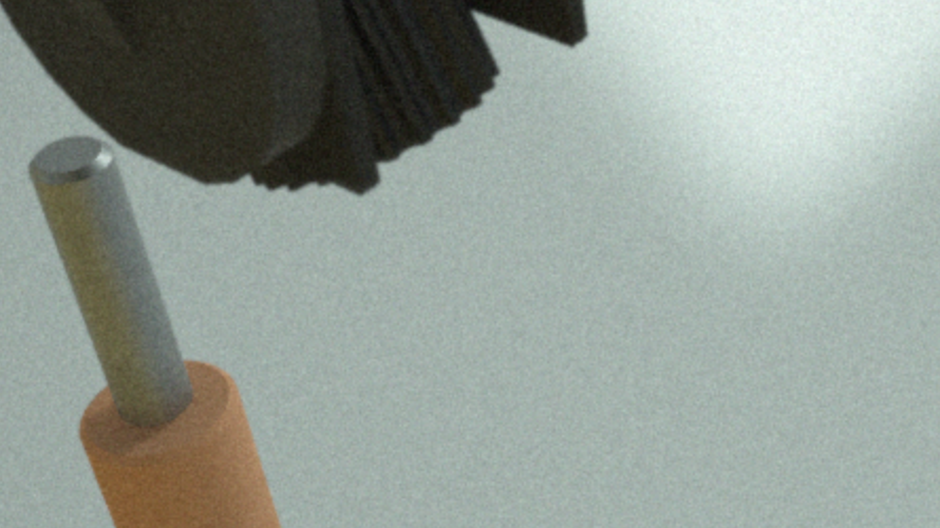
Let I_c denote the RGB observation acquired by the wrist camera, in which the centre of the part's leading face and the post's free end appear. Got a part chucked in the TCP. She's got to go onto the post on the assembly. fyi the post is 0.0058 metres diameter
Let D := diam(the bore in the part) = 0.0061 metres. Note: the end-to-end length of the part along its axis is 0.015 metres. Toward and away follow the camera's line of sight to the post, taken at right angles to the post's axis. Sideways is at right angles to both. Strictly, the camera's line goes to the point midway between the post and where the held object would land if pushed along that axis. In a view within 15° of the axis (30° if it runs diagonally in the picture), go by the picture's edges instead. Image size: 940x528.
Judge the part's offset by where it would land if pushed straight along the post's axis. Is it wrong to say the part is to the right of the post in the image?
No
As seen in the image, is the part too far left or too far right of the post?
Too far right
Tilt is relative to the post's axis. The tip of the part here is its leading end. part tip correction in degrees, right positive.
-12
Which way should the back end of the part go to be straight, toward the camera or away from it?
Toward the camera, by 16°.
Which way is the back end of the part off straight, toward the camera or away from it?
Away from the camera, by 16°.
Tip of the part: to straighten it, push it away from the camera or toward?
Away
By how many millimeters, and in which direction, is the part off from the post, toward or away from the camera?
26.6 mm toward the camera
